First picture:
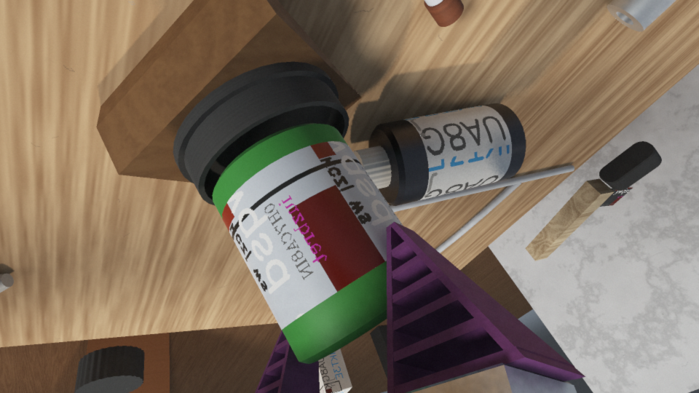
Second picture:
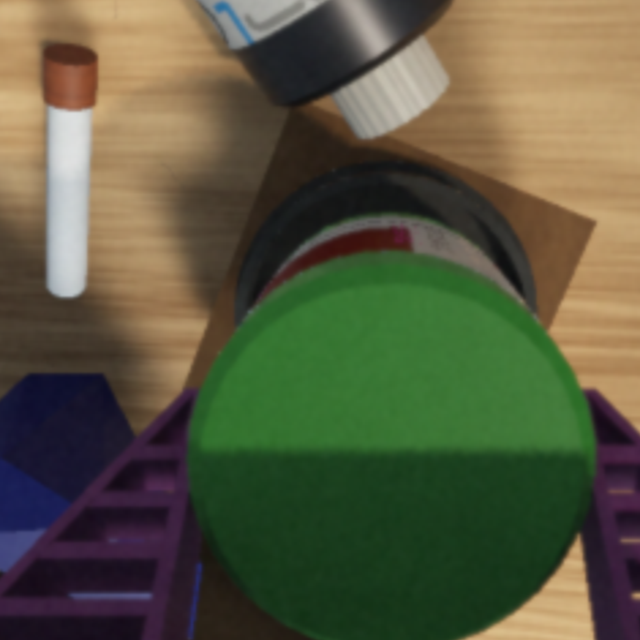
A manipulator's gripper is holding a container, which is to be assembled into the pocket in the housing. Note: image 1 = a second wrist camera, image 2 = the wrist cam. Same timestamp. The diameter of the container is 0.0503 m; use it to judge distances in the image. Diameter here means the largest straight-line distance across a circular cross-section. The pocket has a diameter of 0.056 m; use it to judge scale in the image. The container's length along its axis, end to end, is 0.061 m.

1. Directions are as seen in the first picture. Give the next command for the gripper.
It's lined up and straight, so guide it straight in.
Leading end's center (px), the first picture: [278, 167]
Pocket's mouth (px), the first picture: [279, 160]
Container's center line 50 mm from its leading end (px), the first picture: [352, 289]
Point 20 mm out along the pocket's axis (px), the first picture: [307, 205]
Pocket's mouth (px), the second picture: [386, 325]
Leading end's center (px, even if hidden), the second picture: [388, 339]
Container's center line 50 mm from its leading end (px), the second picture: [390, 437]
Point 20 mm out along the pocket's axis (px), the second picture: [386, 353]
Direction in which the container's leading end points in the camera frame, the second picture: [0.00, -0.14, 0.99]
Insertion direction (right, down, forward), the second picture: [0.00, -0.14, 0.99]
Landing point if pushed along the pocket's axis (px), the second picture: [388, 336]
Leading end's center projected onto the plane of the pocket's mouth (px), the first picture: [274, 161]

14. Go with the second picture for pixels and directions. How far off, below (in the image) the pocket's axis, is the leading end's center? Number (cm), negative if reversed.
0.22

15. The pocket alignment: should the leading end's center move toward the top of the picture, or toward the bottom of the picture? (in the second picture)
Up
